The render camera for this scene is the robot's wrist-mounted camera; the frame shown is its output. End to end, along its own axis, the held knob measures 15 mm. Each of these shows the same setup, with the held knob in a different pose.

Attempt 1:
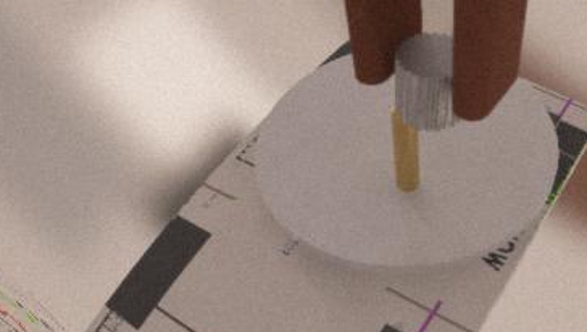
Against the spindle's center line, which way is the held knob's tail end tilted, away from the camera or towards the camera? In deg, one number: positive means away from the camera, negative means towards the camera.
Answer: -3

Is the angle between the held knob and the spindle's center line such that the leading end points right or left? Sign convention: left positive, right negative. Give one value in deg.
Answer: +2

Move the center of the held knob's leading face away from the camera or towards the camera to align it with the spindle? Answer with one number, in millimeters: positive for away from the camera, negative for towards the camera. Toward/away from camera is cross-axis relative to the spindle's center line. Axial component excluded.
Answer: +3

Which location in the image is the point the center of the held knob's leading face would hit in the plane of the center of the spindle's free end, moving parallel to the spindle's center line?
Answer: (429, 120)

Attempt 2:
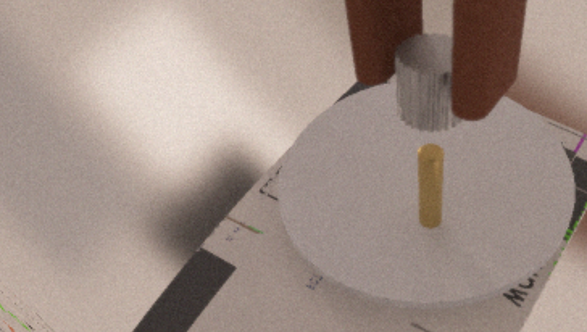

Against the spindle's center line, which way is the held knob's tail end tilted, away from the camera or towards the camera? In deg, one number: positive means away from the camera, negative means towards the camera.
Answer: +1

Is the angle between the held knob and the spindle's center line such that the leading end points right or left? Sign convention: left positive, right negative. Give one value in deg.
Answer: +1

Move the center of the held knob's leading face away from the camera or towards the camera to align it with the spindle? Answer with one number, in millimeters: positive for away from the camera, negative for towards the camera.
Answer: 0

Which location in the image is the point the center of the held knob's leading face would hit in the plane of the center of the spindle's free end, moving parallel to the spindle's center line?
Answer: (431, 150)

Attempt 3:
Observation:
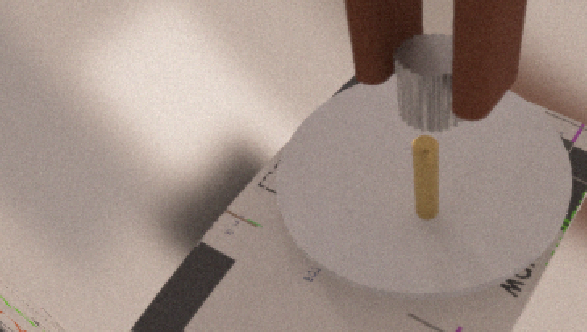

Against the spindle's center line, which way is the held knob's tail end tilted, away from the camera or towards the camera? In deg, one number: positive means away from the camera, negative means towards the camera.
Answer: 0

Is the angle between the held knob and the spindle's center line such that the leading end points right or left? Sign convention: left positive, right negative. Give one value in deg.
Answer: 0

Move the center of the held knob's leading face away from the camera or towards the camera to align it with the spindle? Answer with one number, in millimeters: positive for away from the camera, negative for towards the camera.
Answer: +1

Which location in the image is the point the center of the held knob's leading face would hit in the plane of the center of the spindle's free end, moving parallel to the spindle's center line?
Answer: (433, 146)

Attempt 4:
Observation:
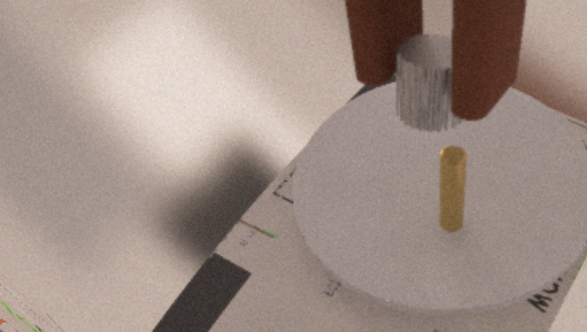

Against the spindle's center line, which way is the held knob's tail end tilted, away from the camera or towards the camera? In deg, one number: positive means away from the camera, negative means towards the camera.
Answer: +7

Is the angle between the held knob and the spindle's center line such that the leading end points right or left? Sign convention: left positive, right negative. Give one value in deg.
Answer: +3

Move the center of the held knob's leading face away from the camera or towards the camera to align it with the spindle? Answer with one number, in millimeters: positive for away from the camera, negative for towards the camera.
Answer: -3

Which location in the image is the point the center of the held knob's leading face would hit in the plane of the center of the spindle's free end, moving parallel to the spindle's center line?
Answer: (431, 142)

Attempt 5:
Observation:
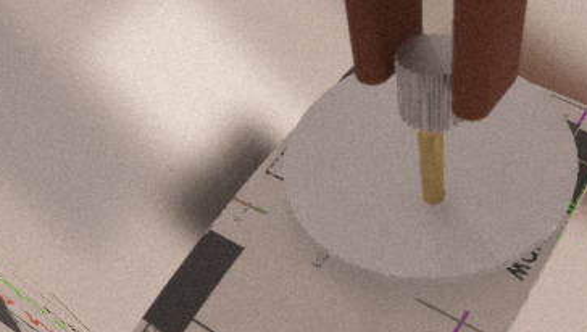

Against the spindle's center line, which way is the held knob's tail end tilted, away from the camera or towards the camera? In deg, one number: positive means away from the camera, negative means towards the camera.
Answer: +2

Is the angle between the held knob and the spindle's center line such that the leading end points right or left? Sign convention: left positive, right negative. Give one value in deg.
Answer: +1

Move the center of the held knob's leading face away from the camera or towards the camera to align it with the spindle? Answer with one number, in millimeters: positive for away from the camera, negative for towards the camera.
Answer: +4

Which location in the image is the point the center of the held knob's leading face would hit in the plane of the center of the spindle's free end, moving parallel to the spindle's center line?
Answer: (434, 141)

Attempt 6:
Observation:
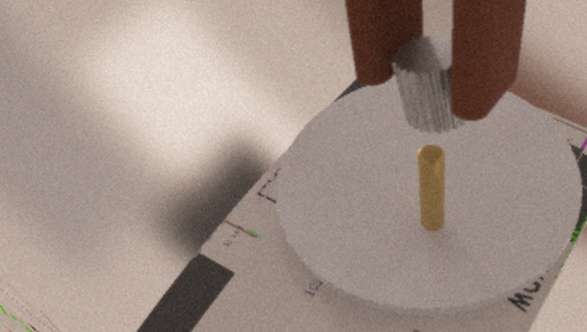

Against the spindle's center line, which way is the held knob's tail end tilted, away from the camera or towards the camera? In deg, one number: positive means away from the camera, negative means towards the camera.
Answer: +4

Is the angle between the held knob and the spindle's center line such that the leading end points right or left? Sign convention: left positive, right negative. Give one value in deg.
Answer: -8

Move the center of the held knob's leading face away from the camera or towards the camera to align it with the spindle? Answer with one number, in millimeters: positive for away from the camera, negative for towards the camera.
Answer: -3

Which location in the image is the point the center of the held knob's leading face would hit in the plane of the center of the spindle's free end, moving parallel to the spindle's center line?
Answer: (440, 141)

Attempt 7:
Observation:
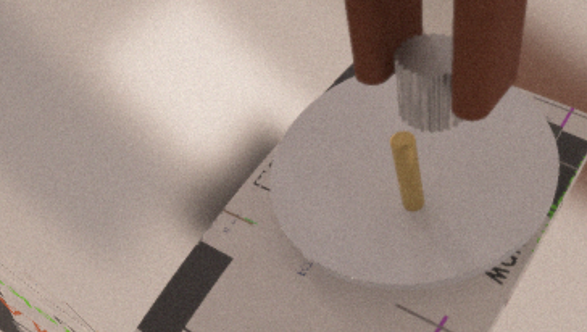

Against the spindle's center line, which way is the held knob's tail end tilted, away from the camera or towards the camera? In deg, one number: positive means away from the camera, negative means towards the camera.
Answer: +2

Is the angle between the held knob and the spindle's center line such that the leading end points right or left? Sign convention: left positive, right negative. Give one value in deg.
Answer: +4

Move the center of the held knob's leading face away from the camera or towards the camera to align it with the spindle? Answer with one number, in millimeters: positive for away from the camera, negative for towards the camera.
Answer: +4

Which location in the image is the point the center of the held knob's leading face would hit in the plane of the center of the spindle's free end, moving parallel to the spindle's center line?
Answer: (437, 147)

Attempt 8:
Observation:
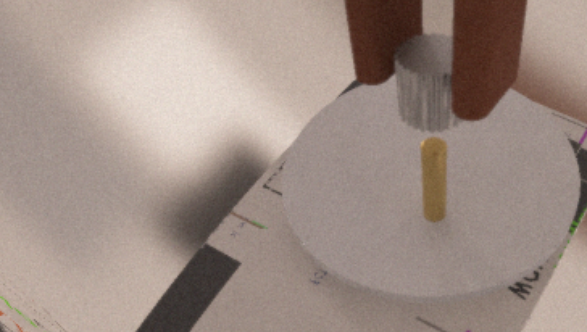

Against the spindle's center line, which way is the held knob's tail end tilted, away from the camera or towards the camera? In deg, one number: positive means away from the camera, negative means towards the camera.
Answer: 0

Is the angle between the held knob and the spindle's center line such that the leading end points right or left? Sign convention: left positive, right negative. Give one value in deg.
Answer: 0

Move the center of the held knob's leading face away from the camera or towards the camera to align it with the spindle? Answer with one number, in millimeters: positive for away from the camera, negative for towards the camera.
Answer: 0

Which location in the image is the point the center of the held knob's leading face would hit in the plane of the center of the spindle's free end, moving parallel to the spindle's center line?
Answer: (433, 144)
